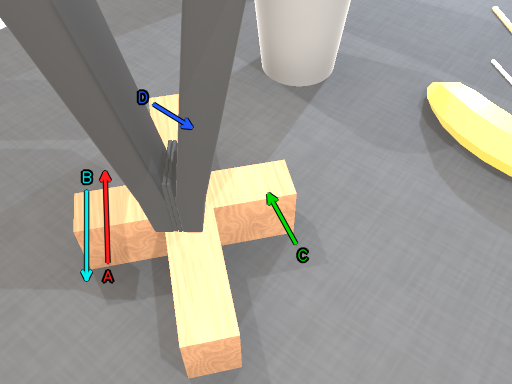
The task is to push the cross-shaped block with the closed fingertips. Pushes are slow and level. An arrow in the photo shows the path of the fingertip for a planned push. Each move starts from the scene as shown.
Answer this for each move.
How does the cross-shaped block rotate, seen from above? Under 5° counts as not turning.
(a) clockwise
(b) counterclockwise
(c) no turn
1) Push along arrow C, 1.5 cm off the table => b
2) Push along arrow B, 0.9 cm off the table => b
